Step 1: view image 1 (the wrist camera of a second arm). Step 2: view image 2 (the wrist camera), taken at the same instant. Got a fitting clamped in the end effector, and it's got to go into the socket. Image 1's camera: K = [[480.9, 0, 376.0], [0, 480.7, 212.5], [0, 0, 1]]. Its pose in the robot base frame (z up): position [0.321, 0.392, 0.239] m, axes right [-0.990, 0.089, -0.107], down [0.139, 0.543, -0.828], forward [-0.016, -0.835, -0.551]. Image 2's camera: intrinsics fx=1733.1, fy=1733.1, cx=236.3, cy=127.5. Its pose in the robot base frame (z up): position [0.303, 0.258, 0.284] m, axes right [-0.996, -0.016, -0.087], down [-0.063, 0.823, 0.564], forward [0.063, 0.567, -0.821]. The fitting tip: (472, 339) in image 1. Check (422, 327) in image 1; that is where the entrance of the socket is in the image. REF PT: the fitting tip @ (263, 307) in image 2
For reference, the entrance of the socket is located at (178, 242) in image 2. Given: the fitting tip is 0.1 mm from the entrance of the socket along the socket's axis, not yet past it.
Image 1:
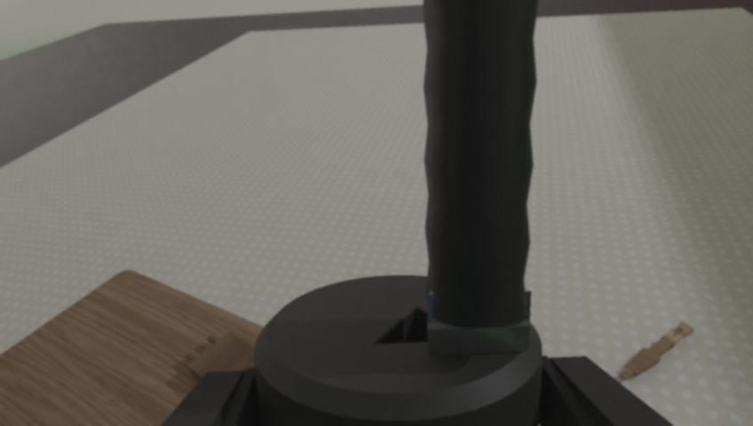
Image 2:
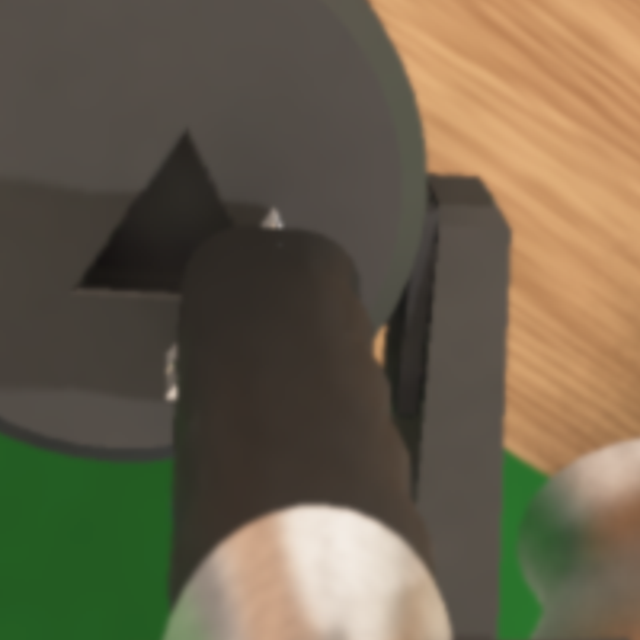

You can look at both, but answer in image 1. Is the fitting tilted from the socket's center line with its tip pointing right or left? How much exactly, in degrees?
0°

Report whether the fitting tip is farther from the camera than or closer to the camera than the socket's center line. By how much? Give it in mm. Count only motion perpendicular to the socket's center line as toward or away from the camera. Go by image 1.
Closer, 4 mm

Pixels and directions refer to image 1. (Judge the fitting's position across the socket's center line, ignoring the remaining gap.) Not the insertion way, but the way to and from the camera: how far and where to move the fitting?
4 mm farther from the camera
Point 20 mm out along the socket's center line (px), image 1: (420, 202)
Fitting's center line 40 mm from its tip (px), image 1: (476, 55)
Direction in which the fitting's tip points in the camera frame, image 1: [0.03, 0.97, 0.22]
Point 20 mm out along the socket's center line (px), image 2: (175, 339)
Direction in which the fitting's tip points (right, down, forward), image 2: [-0.02, -0.25, 0.97]
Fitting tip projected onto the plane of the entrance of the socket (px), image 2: (263, 306)
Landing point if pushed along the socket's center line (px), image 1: (472, 340)

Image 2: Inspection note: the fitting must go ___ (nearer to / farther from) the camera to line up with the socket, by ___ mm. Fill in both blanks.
Nearer to, 5 mm
